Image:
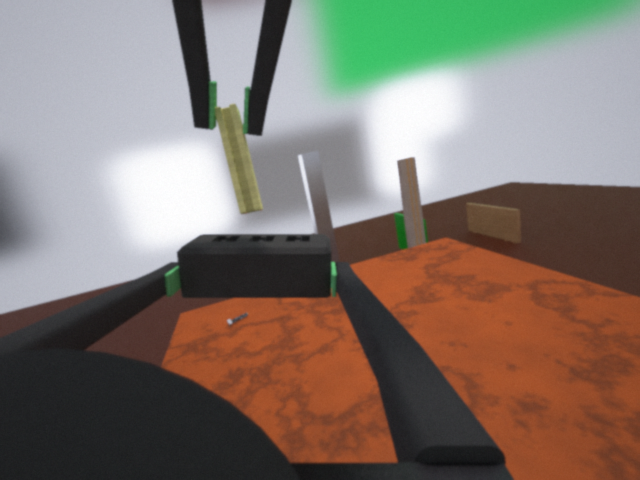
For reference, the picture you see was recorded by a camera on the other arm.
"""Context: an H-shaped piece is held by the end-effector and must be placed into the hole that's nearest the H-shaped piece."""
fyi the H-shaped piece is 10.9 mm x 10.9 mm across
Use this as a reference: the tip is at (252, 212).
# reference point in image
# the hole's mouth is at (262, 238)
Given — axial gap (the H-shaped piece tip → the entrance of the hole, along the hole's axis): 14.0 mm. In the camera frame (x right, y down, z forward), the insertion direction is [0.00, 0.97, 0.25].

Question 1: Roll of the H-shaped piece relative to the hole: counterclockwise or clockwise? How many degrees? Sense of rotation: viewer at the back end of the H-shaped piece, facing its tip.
5° counterclockwise

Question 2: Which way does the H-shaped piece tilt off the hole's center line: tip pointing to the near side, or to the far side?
Near side

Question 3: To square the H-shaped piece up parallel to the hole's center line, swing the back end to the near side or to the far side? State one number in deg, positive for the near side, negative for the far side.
11

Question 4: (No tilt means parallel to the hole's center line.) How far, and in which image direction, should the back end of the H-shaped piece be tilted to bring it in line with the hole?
11° to the right

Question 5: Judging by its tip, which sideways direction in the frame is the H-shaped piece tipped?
Right

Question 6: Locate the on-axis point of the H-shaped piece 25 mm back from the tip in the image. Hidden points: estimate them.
(240, 165)

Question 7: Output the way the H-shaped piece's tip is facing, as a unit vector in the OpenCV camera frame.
[0.22, 0.97, 0.11]

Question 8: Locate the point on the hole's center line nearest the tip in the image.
(260, 212)

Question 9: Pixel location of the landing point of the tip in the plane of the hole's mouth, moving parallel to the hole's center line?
(253, 237)

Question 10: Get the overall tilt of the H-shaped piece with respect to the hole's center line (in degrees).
15
